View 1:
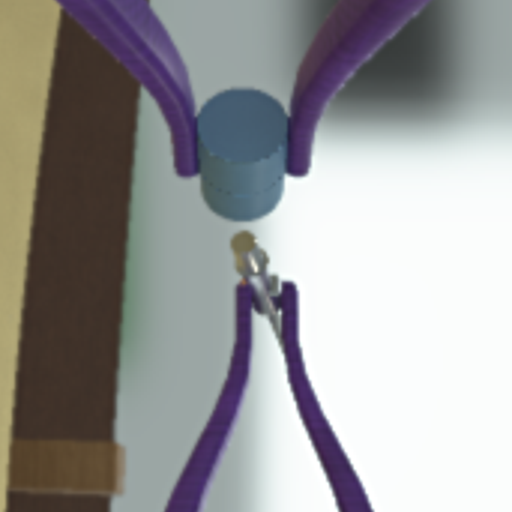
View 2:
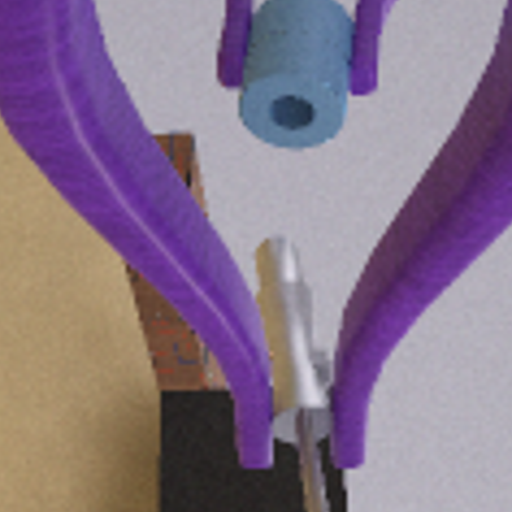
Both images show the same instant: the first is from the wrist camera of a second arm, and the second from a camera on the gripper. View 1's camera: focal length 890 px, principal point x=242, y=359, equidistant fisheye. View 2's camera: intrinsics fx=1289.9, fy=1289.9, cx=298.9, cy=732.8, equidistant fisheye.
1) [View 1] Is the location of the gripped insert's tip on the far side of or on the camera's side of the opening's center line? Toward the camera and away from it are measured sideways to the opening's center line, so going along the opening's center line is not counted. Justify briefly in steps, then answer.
View 1: leading end at x=243, y=242, opening at x=242, y=186
View 2: leading end at x=276, y=251, opening at x=291, y=112
Let g be the gap along the axis, d the offset away from view 1's camera, and s the offset to the right in view 1
s ≈ 0.2 mm
In view 1 it looks 14.0 mm out along the axis: 0.51 g - 0.86 d = 14.0
In view 2 it looks 22.2 mm out along the axis: 0.68 g + 0.73 d - 0.08 s = 22.2
Solving: g = 30.6 mm, d = 1.9 mm
=> far side
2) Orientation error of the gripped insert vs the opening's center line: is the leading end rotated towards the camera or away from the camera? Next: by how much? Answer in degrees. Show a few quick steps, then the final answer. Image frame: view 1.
Leading end at x=243, y=242
50 mm back along its center line: x=277, y=323
If it were straight, that would be at x=243, y=318
The difference has a component of 6.8 px towards the camera
At about 3.08 px/mm, that's 6.8 / 3.08 = 2.2 mm
Its rear end leans asin(2.2 / 50) = 3° that way, so its leading end points away from the camera
=> away, 3°
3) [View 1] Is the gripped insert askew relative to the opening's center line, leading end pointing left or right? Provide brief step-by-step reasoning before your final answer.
Leading end at x=243, y=242
50 mm back along its center line: x=277, y=323
If it were straight, that would be at x=243, y=318
The difference has a component of 34.1 px right
At about 3.32 px/mm, that's 34.1 / 3.32 = 10.3 mm
Its rear end leans asin(10.3 / 50) = 12° that way, so its leading end points left
=> left
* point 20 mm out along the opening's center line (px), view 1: x=242, y=229
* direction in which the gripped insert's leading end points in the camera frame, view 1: [-0.21, -0.37, -0.91]
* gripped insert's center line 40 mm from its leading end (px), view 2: x=308, y=456
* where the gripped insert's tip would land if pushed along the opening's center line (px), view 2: x=292, y=121
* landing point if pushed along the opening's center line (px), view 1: x=243, y=178
